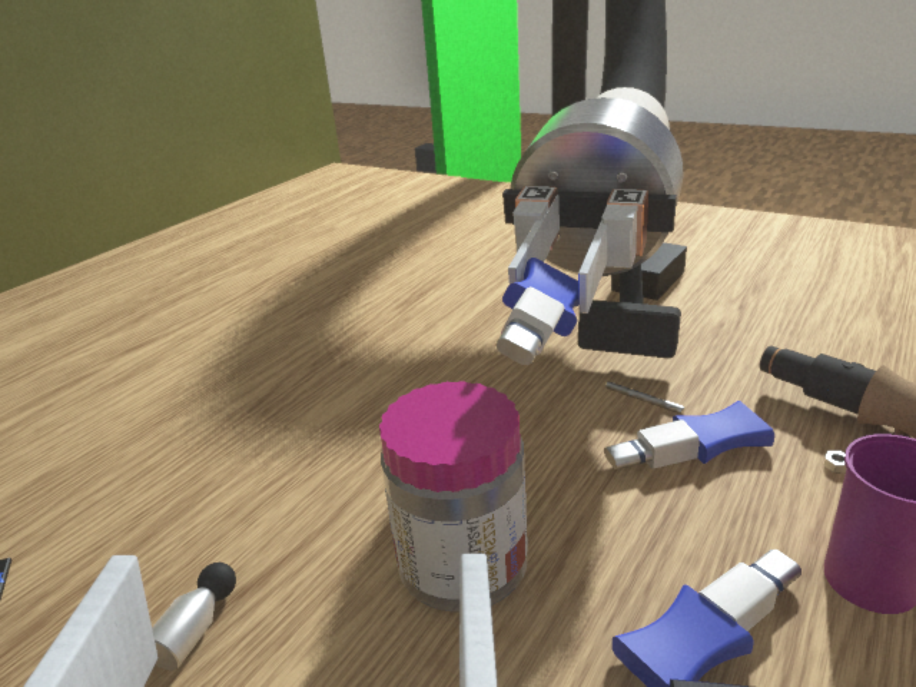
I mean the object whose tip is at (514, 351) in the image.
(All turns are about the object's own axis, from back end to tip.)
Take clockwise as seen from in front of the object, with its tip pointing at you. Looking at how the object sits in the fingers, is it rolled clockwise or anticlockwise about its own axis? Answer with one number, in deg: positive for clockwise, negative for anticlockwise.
+26

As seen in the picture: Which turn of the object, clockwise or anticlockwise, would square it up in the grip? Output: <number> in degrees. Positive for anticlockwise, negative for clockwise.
+26

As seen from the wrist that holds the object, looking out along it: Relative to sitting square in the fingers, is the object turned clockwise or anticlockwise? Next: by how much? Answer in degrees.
26° anticlockwise
